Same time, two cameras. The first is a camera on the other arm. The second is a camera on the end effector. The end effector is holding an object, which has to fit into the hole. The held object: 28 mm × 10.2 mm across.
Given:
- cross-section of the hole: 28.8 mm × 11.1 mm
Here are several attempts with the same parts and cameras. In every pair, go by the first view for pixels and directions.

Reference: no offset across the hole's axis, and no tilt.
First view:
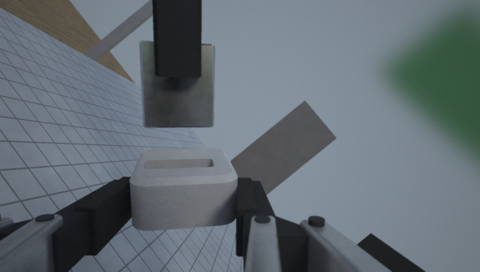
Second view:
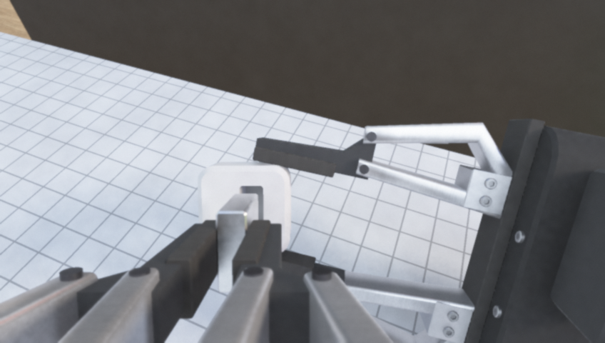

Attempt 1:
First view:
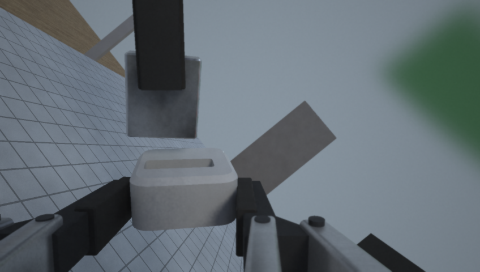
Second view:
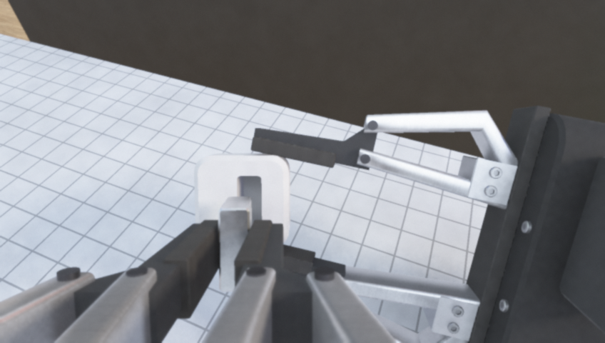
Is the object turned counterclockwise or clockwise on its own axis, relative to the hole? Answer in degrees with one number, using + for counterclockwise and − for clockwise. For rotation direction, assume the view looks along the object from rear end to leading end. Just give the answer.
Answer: 0
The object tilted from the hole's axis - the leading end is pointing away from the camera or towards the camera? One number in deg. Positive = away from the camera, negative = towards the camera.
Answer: 7
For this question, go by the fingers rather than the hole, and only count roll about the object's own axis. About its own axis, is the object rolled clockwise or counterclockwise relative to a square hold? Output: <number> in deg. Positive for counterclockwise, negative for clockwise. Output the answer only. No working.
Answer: 0
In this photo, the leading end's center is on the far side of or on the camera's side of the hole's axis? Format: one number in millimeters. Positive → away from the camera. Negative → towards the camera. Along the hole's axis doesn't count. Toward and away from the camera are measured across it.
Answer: 2.7

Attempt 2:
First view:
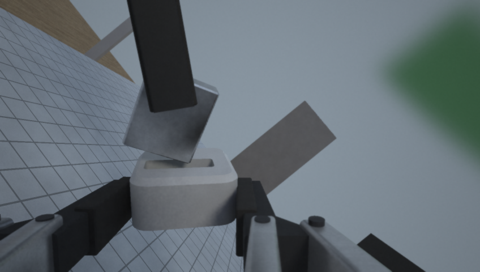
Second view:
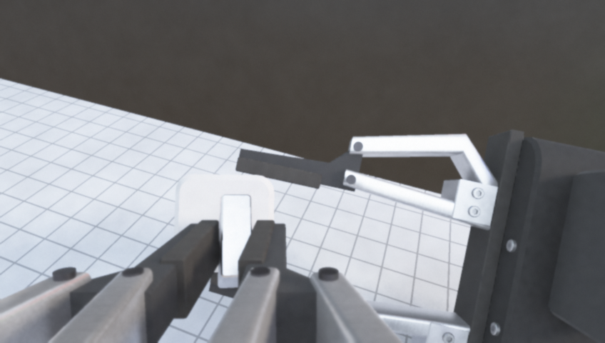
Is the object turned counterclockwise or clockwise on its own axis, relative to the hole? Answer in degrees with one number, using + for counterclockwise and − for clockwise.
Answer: 2
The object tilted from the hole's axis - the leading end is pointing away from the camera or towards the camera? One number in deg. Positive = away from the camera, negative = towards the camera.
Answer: 10
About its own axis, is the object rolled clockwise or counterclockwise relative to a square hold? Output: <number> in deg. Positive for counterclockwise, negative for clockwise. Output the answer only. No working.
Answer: 4
